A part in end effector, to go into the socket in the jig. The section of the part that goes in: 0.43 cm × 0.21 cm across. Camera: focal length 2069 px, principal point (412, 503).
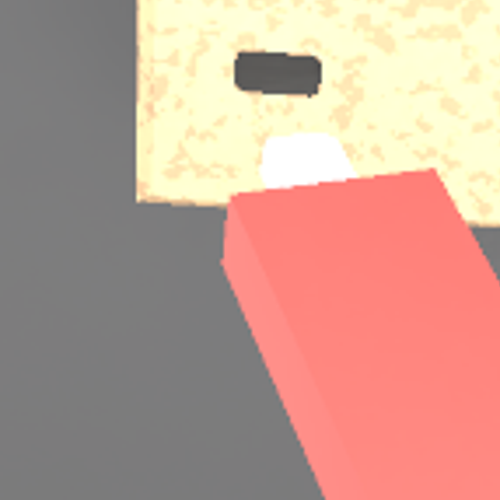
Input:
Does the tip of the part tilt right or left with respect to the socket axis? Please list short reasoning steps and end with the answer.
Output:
Tip at (294, 147)
20 mm back along its center line: (424, 407)
If it were straight, that would be at (281, 373)
The difference has a component of 146.5 px right
At about 21.2 px/mm, that's 146.5 / 21.2 = 6.9 mm
Its rear end leans asin(6.9 / 20) = 20° that way, so its tip points left
Answer: Left
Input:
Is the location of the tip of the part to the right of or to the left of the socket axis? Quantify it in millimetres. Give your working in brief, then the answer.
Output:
Tip at (294, 147), socket at (277, 73)
Gap along the axis ≈ 7.5 mm
Pushed straight in, it lands at (298, 77)
Its miss has a component of 20.6 px right
Scale that way ≈ 17.78 px/mm
Offset = 20.6 / 17.78 = 1.2 mm
Answer: 1.2 mm right
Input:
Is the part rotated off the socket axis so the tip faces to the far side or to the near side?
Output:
Near side
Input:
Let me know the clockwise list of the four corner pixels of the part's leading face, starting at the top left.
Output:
(265, 138), (325, 131), (322, 155), (263, 162)
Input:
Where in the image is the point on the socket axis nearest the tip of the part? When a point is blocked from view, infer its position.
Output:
(273, 143)
